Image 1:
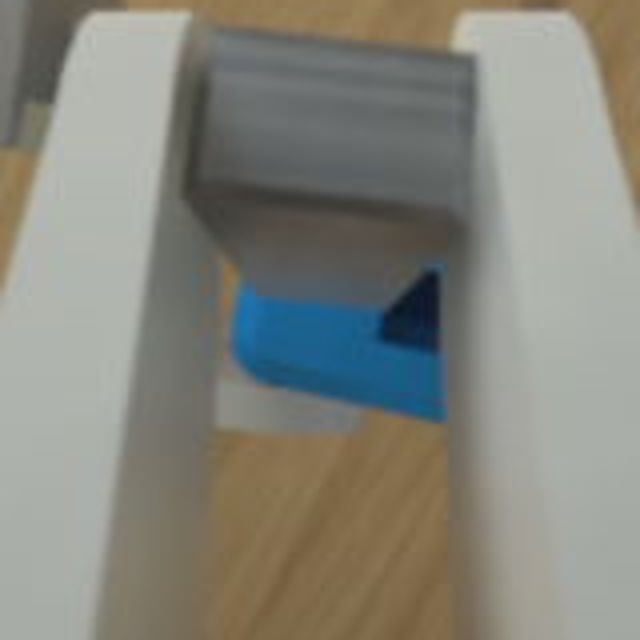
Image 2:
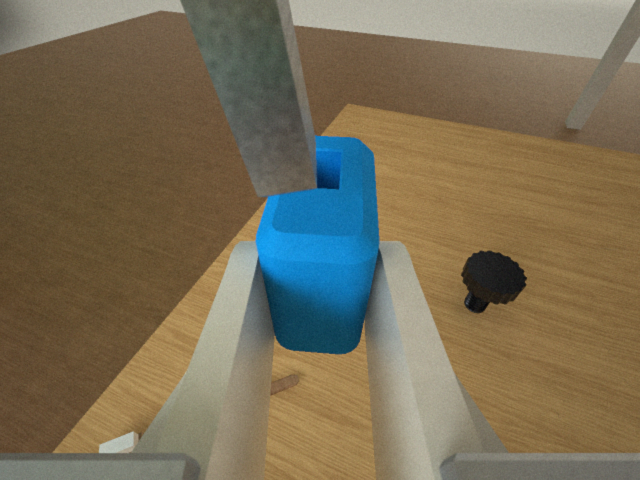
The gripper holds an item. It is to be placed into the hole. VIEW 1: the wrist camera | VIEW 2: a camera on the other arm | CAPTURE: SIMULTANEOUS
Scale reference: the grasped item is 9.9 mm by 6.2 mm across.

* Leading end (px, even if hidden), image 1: (324, 263)
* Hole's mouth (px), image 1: (447, 315)
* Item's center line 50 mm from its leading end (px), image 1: (332, 142)
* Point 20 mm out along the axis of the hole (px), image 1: (475, 353)
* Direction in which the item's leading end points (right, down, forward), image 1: [0.00, 0.26, 0.97]
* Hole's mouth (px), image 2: (319, 166)
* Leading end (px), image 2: (290, 169)
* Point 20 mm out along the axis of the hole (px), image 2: (319, 4)
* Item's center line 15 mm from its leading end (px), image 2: (247, 14)
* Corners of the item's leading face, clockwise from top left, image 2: (271, 153), (311, 146), (312, 190), (265, 197)
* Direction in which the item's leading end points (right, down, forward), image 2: [0.17, 0.68, 0.72]
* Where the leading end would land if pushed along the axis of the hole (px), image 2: (293, 211)
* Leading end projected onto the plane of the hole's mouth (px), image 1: (324, 256)
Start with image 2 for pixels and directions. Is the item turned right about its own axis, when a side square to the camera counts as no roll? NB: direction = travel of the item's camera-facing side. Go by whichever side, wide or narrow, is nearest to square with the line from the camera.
No
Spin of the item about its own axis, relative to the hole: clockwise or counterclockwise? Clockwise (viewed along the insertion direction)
Counterclockwise
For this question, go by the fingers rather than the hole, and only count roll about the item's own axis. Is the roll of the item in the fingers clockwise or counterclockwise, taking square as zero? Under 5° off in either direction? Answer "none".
Clockwise
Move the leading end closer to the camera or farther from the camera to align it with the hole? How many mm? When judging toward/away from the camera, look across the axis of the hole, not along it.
Farther, 10.2 mm
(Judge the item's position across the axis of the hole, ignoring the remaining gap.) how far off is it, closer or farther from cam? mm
closer, 10.2 mm
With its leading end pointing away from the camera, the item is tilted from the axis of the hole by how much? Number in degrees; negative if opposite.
0
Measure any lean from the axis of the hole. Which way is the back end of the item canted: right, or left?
It's canted left.
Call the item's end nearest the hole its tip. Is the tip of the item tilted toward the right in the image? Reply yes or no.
yes
